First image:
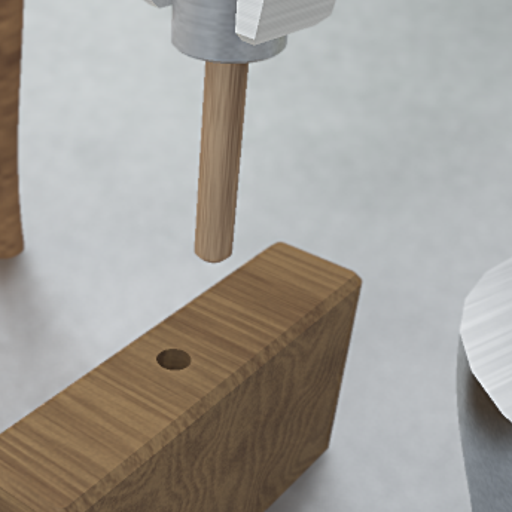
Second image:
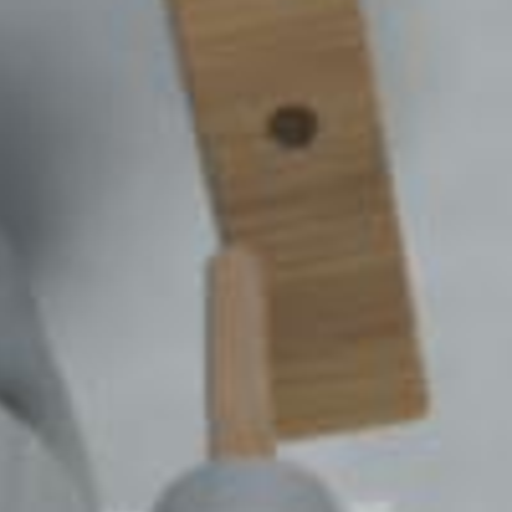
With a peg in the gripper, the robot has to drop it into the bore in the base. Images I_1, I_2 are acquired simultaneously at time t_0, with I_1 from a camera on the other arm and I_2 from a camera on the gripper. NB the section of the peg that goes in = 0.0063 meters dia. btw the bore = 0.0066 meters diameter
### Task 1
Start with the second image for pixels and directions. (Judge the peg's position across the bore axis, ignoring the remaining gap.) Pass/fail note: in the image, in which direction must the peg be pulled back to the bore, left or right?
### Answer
Right
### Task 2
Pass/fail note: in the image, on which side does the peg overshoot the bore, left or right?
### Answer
Left
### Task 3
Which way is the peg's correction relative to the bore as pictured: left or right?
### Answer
Right
